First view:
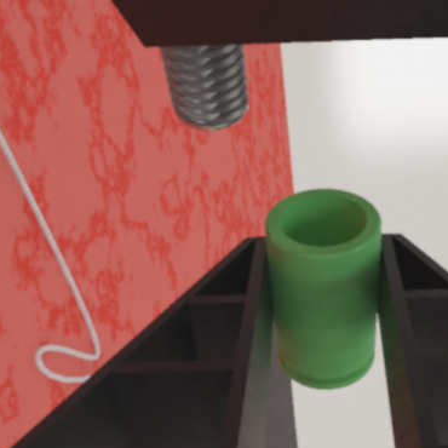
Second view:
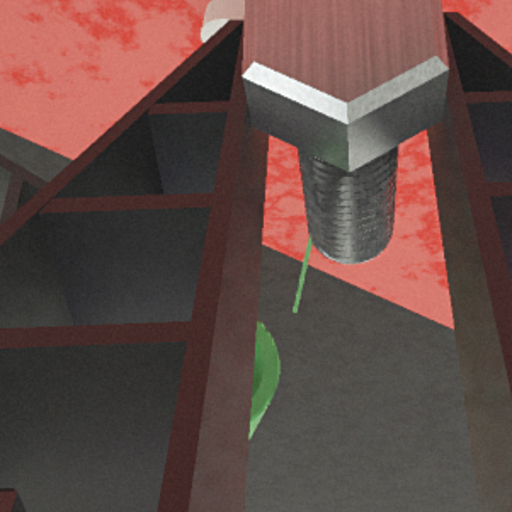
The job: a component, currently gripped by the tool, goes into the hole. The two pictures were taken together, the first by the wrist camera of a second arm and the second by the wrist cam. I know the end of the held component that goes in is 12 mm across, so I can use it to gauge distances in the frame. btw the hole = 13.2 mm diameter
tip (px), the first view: [211, 106]
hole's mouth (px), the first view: [323, 219]
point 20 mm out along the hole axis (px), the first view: [319, 91]
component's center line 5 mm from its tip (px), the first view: [207, 80]
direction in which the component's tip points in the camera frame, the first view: [-0.03, 0.55, 0.83]
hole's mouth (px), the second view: [214, 364]
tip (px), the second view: [351, 225]
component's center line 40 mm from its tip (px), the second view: [345, 57]
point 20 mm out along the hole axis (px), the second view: [232, 309]
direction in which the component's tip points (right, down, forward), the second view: [0.01, 0.53, 0.85]
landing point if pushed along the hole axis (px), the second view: [335, 257]
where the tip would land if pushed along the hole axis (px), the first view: [220, 165]
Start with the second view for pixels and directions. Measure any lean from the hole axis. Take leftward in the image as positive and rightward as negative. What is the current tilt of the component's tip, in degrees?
-12°
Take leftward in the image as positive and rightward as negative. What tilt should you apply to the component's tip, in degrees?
12°
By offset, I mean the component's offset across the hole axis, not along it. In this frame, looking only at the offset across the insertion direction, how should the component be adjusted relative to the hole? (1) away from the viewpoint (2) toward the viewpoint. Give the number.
2
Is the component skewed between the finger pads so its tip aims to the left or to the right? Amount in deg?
0°
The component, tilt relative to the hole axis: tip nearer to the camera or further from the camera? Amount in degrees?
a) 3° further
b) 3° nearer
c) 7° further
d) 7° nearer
c
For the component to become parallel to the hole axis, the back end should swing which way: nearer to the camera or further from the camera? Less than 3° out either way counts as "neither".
further
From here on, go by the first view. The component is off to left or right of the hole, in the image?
Left
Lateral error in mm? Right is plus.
-15.3 mm
